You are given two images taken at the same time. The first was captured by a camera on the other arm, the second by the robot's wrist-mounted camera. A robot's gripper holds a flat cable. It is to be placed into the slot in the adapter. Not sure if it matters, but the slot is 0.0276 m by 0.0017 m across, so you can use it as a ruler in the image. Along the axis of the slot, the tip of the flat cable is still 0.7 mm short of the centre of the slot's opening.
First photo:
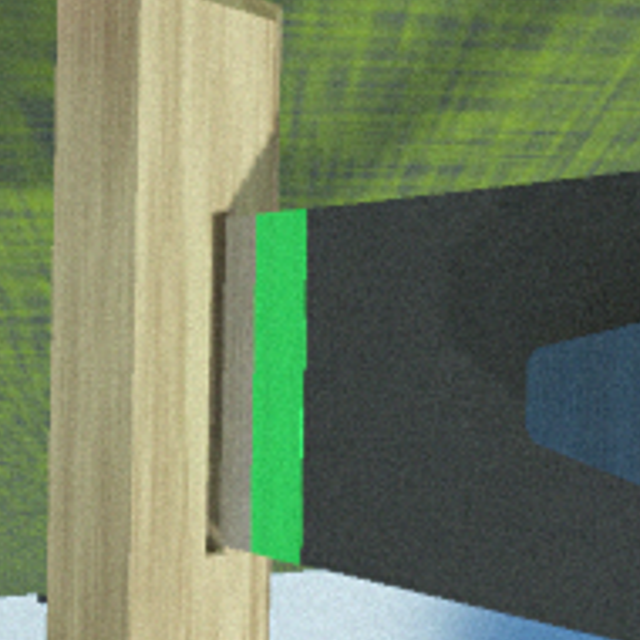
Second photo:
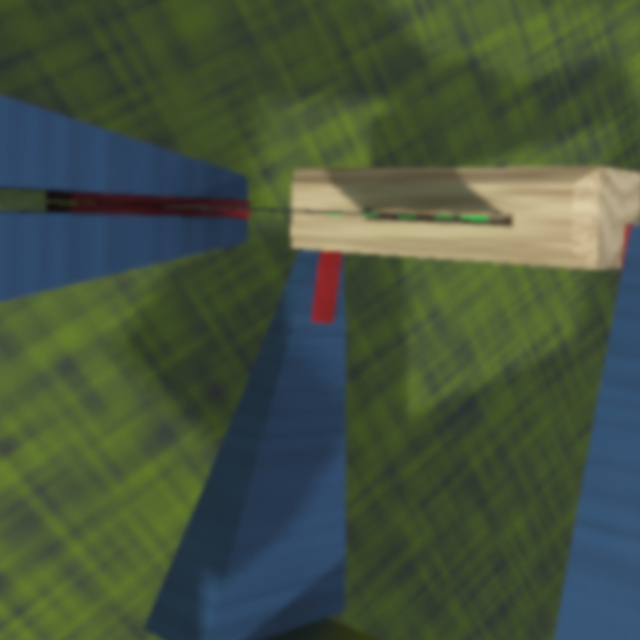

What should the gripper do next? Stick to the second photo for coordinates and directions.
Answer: It's lined up and straight, so push it straight in.
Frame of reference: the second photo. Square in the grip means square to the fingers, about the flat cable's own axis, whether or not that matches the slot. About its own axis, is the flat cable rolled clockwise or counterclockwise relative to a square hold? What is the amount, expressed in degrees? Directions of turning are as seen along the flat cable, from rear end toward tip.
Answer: 0°
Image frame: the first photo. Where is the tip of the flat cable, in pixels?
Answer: (225,381)
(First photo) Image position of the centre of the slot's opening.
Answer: (220,381)
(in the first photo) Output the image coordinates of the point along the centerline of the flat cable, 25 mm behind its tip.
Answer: (454,396)
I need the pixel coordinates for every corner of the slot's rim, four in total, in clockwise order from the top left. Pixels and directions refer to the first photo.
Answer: (214,209), (232,211), (226,550), (208,553)
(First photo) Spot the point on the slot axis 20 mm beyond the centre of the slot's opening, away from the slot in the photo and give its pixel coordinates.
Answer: (393,392)
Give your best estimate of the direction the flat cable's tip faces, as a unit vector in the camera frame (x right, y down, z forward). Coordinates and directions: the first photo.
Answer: [-0.76, -0.02, 0.65]
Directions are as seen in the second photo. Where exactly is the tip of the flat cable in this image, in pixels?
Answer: (430,216)
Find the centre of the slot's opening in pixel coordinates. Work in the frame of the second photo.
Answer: (432,216)
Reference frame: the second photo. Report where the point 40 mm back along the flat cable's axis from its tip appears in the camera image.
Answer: (187,206)
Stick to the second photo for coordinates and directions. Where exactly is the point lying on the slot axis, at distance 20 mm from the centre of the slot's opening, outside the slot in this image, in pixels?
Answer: (332,212)
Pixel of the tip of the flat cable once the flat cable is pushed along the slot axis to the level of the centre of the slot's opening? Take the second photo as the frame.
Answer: (432,216)
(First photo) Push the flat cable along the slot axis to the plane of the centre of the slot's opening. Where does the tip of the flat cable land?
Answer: (220,381)
